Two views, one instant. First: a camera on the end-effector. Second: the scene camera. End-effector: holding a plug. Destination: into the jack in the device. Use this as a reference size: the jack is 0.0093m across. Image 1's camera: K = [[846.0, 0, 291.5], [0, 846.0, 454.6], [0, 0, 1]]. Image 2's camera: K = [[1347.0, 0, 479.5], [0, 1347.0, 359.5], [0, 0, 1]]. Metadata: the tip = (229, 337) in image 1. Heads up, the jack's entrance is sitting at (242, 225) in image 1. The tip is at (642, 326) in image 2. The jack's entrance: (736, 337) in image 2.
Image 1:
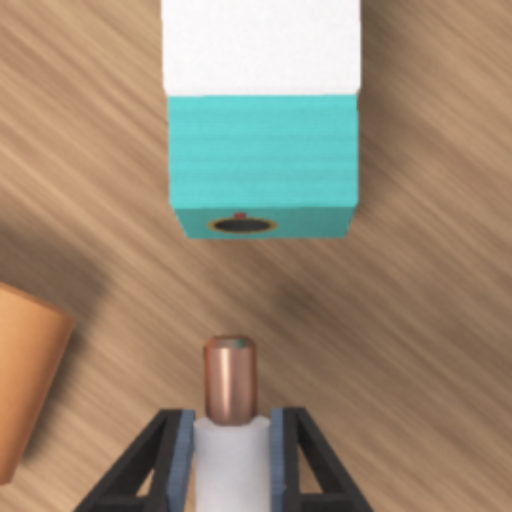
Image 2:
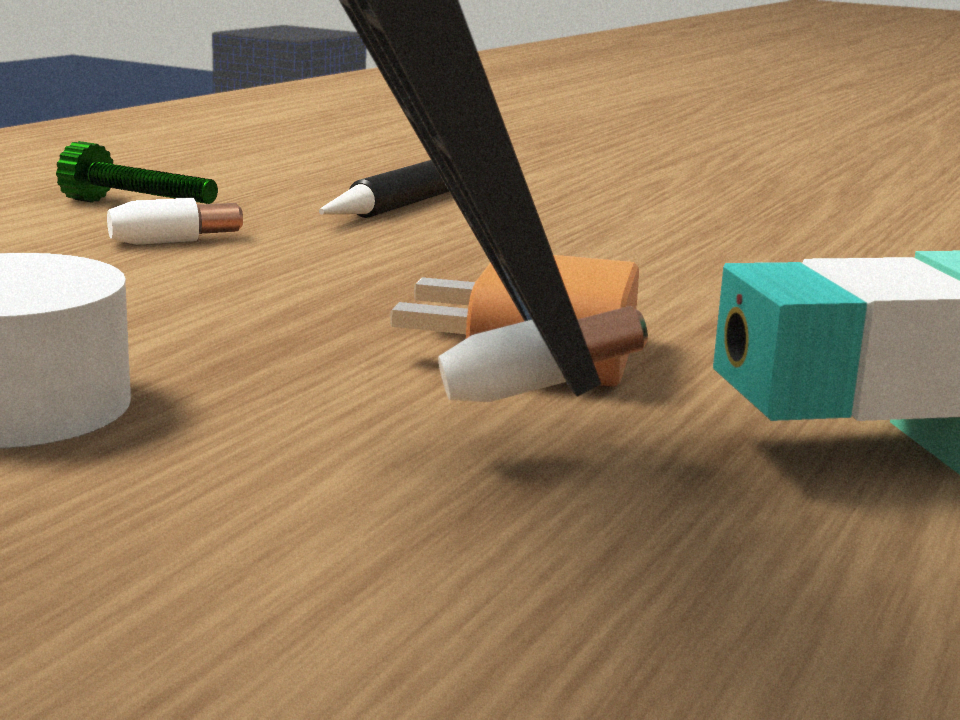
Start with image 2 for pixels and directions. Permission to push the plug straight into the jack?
Not yet. Tilt the plug's back end 13° up in the image and 4° toward the camera, pivoting on its tip. Move the plug 0.0025 m down in the image and 0.0015 m toward the camera. Then guide it straight in.
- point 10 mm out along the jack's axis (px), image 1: (243, 288)
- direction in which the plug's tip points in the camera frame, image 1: [-0.01, -0.96, -0.27]
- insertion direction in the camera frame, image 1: [-0.01, -1.00, -0.03]
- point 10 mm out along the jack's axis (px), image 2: (686, 338)
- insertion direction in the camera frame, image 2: [0.98, -0.03, 0.21]
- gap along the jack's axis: 0.0181 m
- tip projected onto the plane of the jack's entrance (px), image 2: (732, 324)
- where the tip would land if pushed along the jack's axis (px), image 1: (227, 222)
